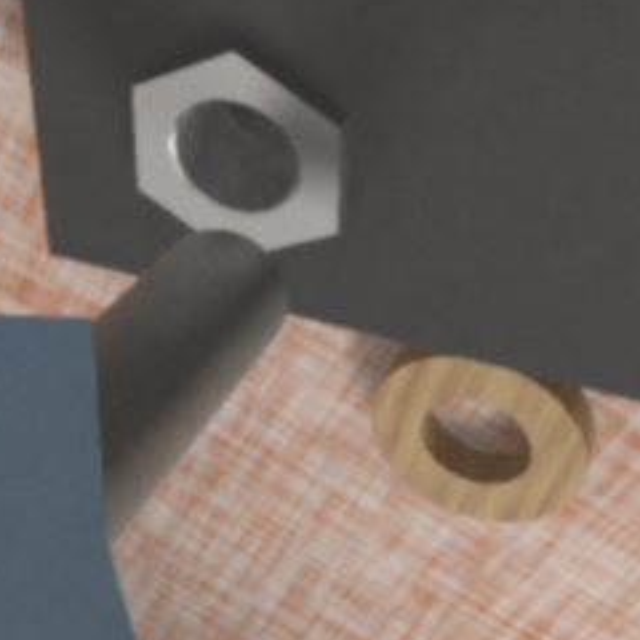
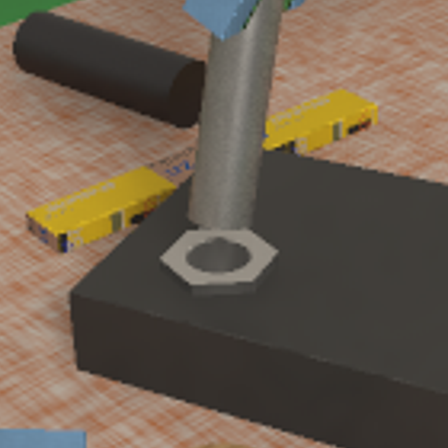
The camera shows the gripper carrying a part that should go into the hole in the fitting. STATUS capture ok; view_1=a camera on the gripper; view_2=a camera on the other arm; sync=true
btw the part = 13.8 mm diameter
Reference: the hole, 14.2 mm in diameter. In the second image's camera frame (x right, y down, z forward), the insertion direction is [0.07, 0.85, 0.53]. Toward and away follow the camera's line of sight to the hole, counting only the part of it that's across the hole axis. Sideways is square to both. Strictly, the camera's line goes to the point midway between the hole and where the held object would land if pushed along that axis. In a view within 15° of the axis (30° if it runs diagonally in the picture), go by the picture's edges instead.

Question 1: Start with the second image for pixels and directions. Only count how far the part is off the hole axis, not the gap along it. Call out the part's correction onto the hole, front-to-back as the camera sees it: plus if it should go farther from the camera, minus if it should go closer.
+7.7 mm

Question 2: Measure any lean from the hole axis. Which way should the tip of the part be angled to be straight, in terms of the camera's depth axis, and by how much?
Away from the camera, 14°

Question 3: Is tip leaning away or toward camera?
toward

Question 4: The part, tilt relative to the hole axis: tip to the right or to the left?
Left
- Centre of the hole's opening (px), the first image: (234, 160)
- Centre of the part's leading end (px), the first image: (222, 293)
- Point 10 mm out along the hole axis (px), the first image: (198, 213)
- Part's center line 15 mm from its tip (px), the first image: (169, 351)
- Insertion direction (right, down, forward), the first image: [0.42, -0.55, 0.73]
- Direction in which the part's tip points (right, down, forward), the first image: [0.38, -0.30, 0.87]
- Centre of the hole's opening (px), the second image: (218, 254)
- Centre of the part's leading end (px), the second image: (219, 220)
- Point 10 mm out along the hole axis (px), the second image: (217, 216)
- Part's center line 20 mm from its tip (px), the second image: (231, 129)
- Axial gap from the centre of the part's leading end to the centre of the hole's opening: 13.6 mm
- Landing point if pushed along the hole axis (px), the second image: (221, 273)
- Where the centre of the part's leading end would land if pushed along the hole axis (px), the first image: (269, 217)
